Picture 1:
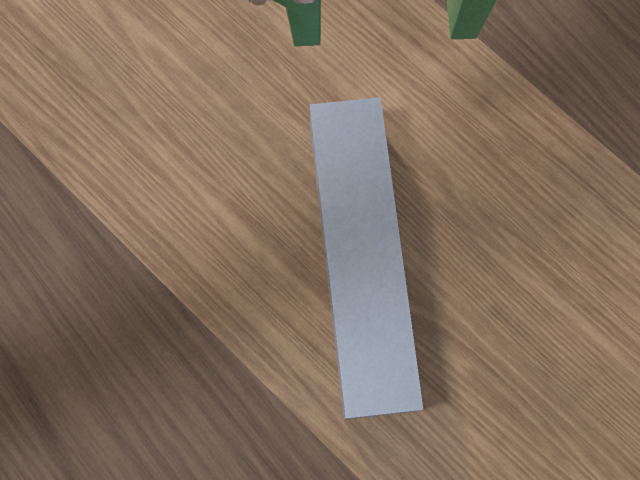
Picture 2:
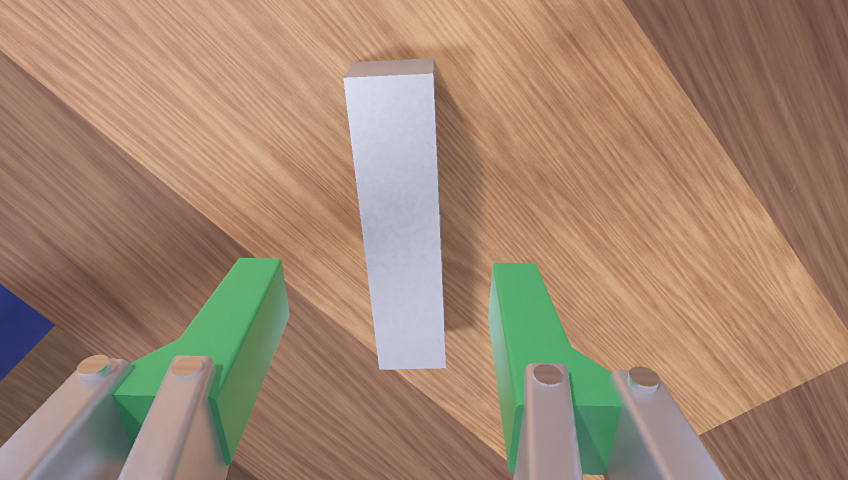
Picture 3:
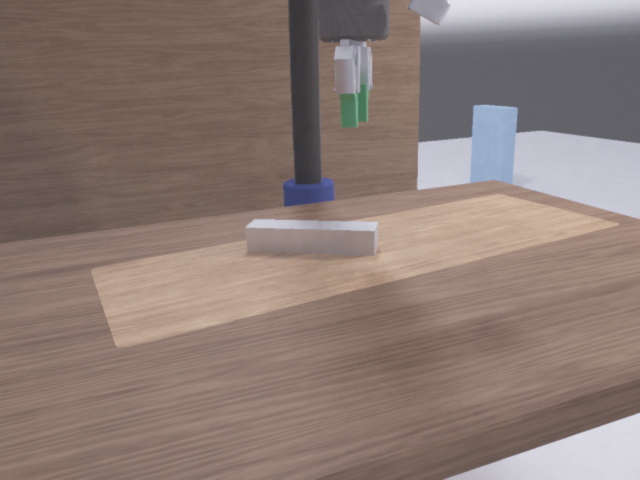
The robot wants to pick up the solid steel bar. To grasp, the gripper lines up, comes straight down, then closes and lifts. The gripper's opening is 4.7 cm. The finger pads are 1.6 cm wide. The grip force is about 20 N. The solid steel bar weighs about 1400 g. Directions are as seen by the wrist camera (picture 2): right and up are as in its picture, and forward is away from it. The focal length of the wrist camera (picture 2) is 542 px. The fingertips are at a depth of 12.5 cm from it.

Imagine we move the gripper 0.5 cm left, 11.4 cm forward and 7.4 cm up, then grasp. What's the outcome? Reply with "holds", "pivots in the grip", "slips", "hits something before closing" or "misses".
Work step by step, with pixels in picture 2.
Open fingertips: (340, 96) and (447, 98)
Their height above the table: 1.5 cm
Way in: clear.
The fingers overlap it by 1.6 cm from their tips.
Width at the pads: 3.6 cm
Once gripped, the pads press on it head-on.
Weight: about 1400 g
Center of mass: (403, 229), 6.6 cm horizontally from the middle of where it's gripped
That's more twist than the pads can resist.
Answer: pivots in the grip
